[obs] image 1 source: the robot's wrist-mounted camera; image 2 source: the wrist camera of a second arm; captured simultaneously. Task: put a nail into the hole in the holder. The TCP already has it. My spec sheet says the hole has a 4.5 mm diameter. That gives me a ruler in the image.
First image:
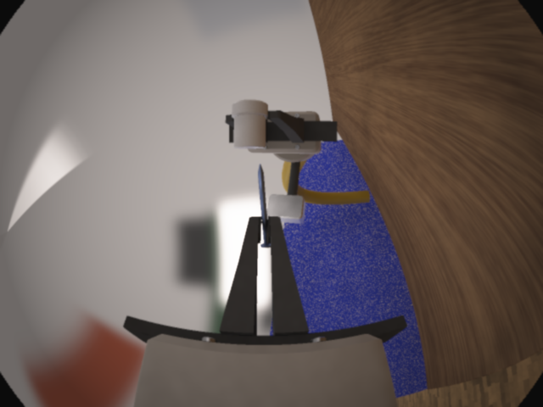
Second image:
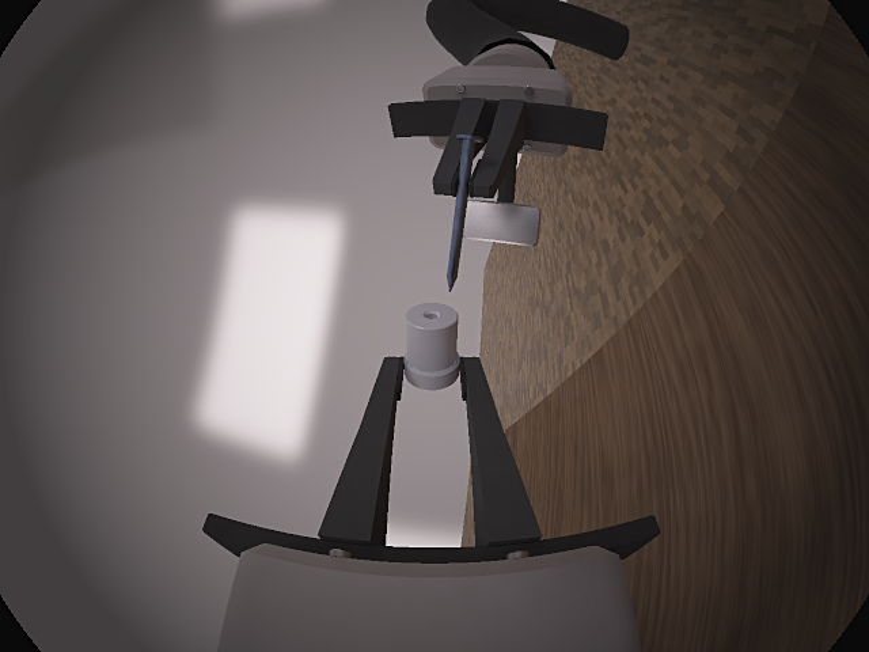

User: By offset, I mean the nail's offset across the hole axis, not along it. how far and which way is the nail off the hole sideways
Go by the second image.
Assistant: 6.3 mm right

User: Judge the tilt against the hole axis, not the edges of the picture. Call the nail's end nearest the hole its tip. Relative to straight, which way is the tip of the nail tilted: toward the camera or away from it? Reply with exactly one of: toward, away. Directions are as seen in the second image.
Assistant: toward

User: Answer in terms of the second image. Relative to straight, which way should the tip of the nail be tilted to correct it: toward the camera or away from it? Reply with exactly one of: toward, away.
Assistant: away

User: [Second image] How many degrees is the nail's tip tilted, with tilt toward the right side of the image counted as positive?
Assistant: -6°

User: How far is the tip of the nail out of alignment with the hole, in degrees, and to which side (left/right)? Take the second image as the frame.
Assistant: 6 degrees, left
